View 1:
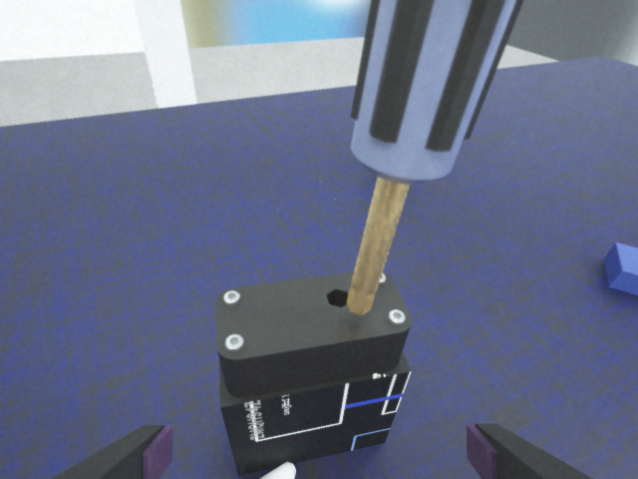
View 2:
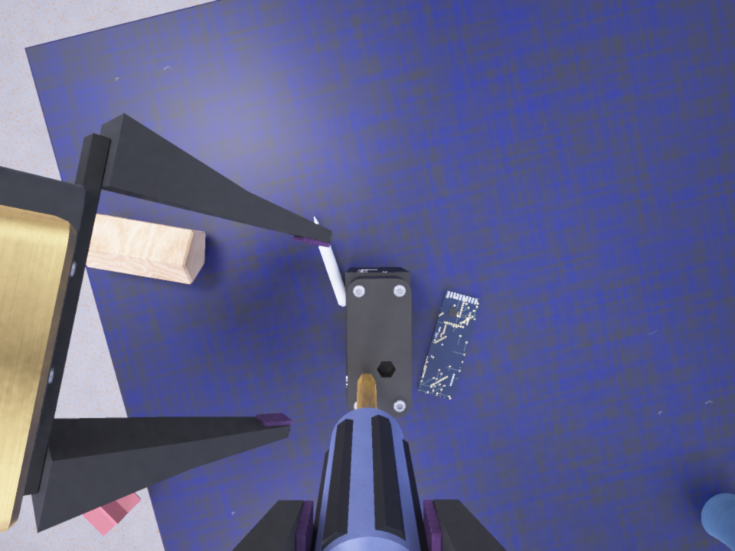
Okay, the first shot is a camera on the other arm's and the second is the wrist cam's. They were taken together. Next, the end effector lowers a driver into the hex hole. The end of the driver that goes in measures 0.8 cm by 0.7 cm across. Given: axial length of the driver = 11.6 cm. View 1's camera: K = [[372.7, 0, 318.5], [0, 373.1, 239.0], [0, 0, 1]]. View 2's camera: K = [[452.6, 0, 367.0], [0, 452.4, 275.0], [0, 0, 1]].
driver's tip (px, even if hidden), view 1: [358, 306]
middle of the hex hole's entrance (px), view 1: [338, 297]
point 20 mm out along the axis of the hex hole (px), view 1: [343, 255]
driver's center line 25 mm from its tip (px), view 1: [374, 247]
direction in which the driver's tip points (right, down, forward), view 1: [-0.12, 0.78, 0.62]
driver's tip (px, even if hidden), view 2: [366, 381]
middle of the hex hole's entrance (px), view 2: [386, 369]
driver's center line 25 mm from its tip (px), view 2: [366, 404]
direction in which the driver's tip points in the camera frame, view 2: [-0.01, -0.14, 0.99]
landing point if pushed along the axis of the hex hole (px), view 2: [366, 377]
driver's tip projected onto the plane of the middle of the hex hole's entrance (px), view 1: [356, 316]
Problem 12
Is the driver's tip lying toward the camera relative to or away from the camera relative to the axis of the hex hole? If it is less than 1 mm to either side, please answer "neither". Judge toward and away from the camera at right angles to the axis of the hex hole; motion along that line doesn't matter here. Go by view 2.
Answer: away
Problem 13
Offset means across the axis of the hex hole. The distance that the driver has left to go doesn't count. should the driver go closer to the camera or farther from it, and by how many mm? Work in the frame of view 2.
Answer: closer to the camera, 3 mm
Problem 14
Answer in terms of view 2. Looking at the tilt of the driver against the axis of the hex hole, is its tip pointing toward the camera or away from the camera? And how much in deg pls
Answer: toward, 5 degrees
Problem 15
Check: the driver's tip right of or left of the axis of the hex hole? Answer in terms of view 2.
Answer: left
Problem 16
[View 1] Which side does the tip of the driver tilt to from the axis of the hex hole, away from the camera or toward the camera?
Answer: toward
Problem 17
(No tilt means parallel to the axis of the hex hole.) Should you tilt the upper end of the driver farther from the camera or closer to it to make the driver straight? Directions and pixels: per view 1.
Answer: closer
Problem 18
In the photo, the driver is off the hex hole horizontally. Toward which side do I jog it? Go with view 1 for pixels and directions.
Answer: The left side
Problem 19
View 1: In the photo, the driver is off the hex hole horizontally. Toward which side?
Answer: The right side
